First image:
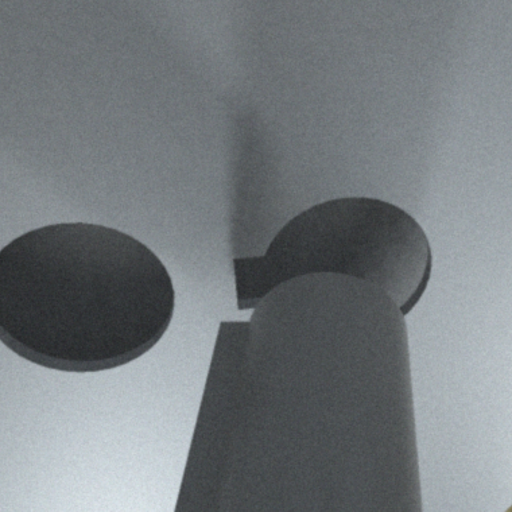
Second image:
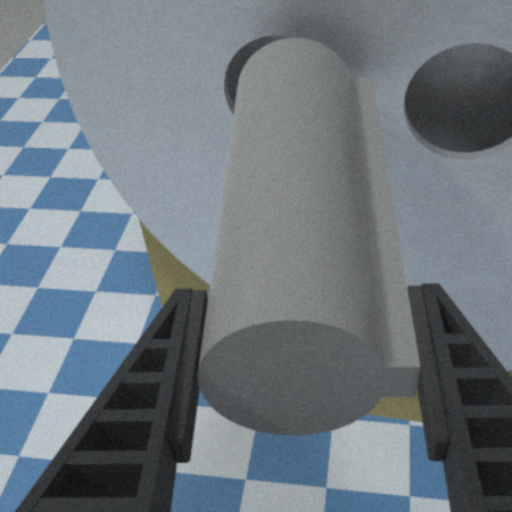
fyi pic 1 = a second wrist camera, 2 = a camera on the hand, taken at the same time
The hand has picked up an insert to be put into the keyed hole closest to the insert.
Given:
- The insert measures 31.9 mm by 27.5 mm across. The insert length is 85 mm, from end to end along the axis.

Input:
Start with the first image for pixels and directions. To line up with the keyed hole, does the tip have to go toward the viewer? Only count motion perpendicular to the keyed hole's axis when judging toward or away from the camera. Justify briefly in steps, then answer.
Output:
The first image: tip at x=327, y=337, keyed hole at x=347, y=273
The second image: tip at x=295, y=93, keyed hole at x=283, y=94
Let g be the gap along the axis, d the offset away from the first image's camera, and s the offset to the right in the first image
s ≈ -6.3 mm
In the first image it looks 9.6 mm out along the axis: 0.59 g + 0.81 d + 0.03 s = 9.6
In the second image it looks -1.2 mm out along the axis: 0.52 g - 0.71 d + 0.47 s = -1.2
Solving: g = 10.0 mm, d = 4.8 mm
Answer: yes

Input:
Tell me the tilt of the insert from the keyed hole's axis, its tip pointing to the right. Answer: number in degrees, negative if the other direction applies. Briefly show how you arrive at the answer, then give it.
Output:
Tip at x=327, y=337
30 mm back along its center line: x=320, y=478
If it were straight, that would be at x=359, y=474
The difference has a component of 39.1 px to the left
At about 7.24 px/mm, that's 39.1 / 7.24 = 5.4 mm
Its tail end leans asin(5.4 / 30) = 10° that way, so its tip points to the right
Answer: +10

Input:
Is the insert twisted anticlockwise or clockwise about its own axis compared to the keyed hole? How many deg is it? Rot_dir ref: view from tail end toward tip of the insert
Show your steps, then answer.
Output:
Across its tip, its midline runs from x=235, y=337 to x=420, y=337
Matched to the keyed hole, that would run from x=235, y=337 to x=420, y=337
So it's rolled about 0°
Answer: 0 degrees

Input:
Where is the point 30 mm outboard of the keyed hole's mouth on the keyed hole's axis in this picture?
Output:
x=382, y=387

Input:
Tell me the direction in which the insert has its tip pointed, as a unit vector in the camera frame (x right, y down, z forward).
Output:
[0.00, -0.49, 0.87]

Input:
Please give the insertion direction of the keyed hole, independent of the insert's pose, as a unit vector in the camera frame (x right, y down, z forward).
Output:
[-0.18, -0.48, 0.86]

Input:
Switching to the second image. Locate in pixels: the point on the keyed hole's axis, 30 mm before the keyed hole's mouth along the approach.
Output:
x=256, y=161

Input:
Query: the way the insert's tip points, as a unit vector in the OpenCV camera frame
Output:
[0.02, -0.70, 0.71]

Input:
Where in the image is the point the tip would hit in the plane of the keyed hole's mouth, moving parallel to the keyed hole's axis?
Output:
x=302, y=73

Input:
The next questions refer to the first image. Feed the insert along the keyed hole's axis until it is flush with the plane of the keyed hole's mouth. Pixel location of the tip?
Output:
x=319, y=303
